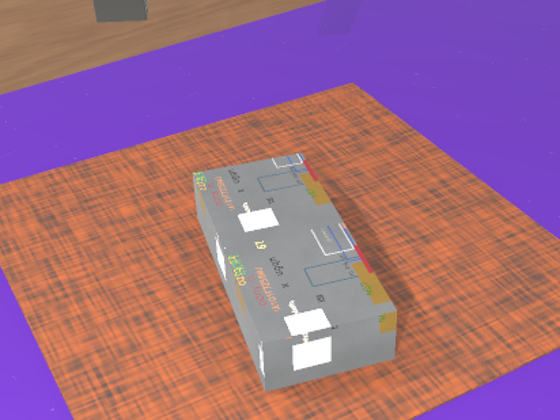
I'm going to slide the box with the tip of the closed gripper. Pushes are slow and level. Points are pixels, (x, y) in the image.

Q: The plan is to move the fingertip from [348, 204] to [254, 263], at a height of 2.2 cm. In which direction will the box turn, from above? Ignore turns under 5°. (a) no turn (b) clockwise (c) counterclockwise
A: c

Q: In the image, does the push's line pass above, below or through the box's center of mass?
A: Above it

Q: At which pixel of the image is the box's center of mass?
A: [285, 258]

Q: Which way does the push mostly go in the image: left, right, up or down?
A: left
